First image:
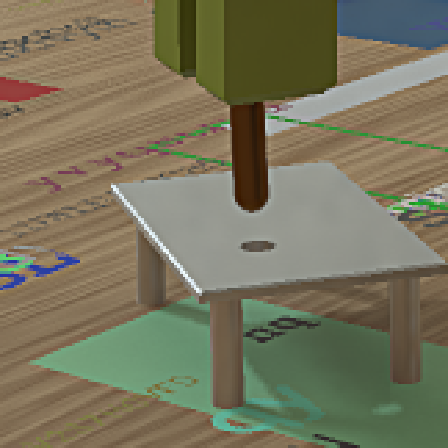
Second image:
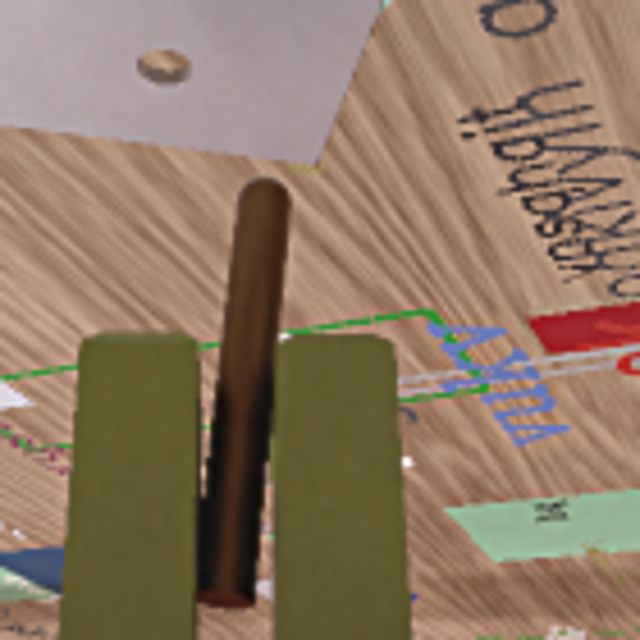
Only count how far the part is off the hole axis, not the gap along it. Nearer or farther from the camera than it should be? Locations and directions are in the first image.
nearer
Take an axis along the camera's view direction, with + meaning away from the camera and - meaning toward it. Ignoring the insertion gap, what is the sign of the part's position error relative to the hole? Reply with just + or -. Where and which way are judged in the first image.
-
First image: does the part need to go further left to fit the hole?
no
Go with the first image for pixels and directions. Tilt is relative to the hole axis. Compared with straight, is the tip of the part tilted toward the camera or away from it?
The tip is tilted 3° toward the camera.
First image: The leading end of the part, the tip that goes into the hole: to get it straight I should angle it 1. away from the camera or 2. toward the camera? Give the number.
1
